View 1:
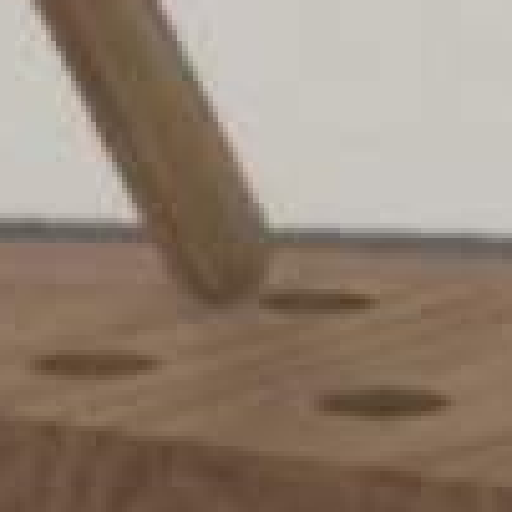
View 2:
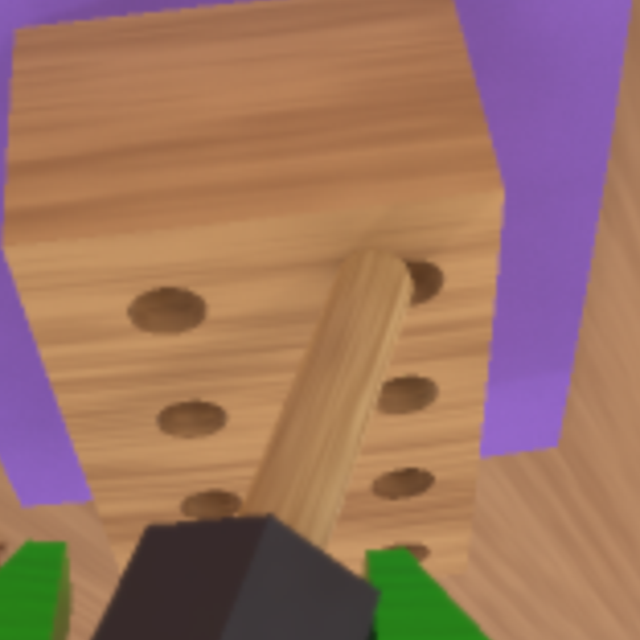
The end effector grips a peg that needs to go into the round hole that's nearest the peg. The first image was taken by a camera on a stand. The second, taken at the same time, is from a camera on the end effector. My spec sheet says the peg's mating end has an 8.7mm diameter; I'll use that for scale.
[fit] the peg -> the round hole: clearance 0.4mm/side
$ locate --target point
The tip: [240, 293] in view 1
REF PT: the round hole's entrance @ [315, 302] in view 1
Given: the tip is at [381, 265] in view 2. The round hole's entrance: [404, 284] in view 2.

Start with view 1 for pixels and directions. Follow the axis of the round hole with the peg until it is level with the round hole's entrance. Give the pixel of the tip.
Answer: [240, 301]
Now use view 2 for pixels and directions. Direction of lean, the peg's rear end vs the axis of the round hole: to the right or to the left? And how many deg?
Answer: 18 deg left
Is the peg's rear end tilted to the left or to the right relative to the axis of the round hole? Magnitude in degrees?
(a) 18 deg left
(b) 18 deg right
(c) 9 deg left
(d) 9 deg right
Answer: a
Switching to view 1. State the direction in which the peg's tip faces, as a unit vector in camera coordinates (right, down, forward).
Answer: [0.40, 0.89, 0.24]
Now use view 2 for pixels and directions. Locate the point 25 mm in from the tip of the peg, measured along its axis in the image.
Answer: [328, 410]
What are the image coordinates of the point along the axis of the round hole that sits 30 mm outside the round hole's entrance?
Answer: [445, 511]
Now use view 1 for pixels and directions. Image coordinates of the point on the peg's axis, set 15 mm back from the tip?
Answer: [157, 125]
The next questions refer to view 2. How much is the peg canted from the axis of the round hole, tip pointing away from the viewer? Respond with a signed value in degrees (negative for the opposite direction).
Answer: 19
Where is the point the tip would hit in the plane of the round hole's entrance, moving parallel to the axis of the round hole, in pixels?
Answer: [380, 261]
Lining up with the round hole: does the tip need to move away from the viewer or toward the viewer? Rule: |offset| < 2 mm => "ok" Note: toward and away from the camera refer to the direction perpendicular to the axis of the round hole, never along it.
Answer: Away
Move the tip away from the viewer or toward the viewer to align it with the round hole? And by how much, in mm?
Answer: 5.3 mm away
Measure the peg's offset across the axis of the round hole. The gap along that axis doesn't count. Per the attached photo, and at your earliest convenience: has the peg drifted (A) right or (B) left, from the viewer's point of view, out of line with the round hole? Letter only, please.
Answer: B
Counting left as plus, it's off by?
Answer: 2.3 mm
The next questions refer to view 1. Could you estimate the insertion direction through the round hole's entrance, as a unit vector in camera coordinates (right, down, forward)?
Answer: [-0.01, 1.00, 0.10]
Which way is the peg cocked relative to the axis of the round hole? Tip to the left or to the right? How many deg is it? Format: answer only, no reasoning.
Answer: 25 deg right
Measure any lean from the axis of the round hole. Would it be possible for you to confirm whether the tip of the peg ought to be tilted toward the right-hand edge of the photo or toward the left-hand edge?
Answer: It ought to be tilted toward the left-hand edge.
